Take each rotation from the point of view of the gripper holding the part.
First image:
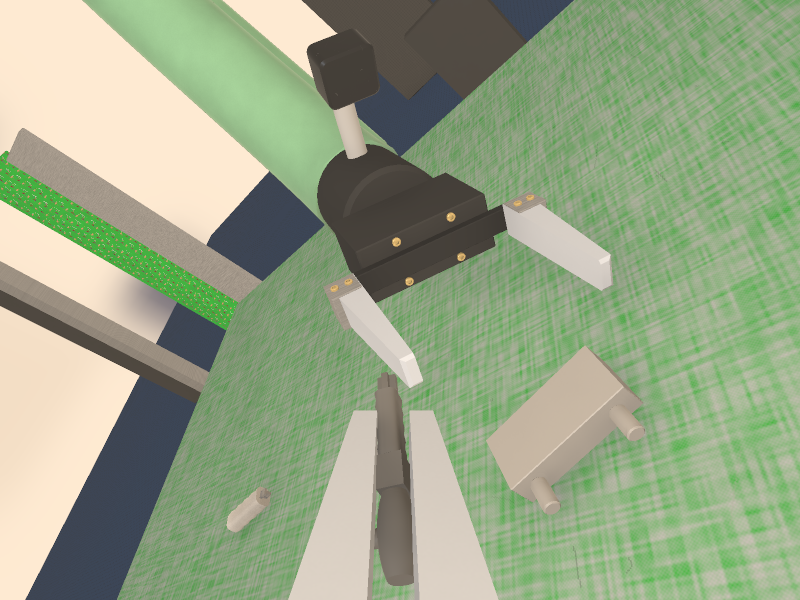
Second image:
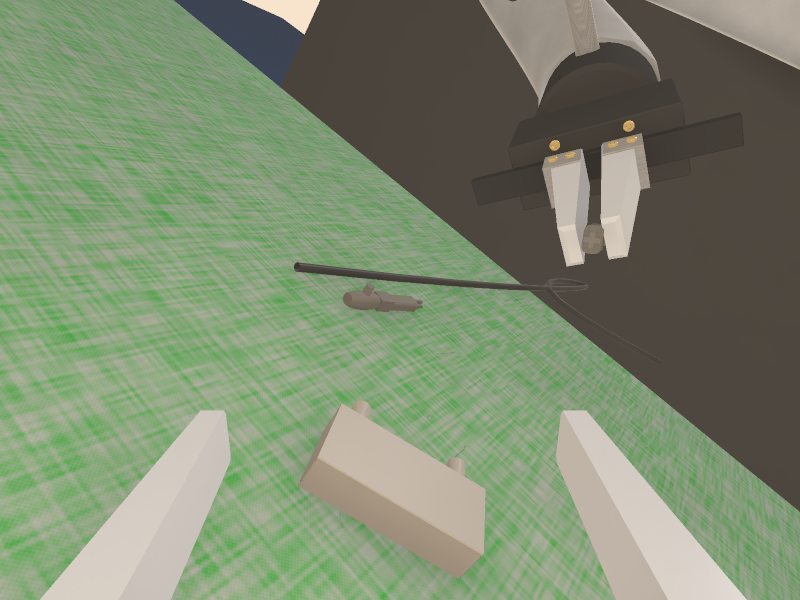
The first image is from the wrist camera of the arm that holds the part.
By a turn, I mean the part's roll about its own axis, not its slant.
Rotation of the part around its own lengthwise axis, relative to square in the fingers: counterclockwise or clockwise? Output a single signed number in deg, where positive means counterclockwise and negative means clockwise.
18
